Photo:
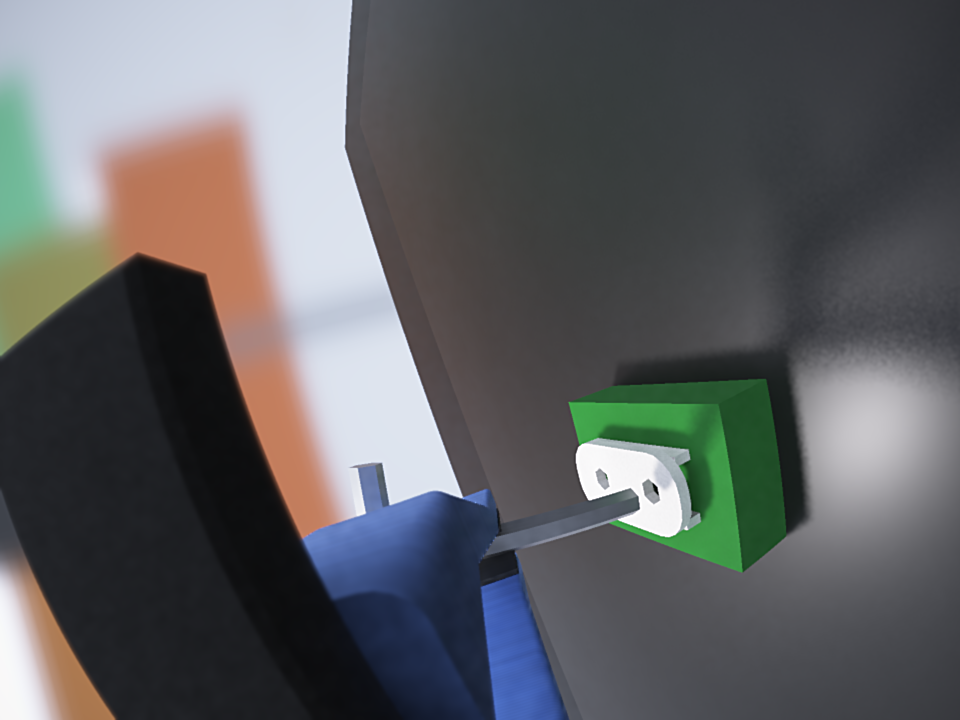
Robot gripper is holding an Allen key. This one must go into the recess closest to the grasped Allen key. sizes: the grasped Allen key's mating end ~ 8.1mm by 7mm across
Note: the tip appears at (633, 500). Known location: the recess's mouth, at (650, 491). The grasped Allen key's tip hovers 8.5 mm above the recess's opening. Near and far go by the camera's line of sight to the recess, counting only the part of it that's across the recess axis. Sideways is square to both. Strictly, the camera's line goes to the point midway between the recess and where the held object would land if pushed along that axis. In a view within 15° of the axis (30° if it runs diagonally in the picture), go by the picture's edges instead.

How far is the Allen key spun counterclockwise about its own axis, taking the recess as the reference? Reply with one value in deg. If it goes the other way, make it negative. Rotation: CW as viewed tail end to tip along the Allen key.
3
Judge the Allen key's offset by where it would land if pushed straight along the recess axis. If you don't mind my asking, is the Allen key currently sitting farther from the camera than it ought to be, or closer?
closer
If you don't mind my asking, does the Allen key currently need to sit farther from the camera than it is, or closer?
farther
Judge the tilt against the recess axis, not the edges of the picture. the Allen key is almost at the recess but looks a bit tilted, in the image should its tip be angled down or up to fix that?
its tip should be angled up.
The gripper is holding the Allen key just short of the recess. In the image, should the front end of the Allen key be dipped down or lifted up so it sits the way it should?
up
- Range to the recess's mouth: 14.5 cm
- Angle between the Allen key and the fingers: 72 deg
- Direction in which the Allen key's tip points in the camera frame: [0.94, -0.12, 0.31]
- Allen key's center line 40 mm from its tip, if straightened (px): (507, 559)
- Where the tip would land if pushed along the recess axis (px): (655, 488)
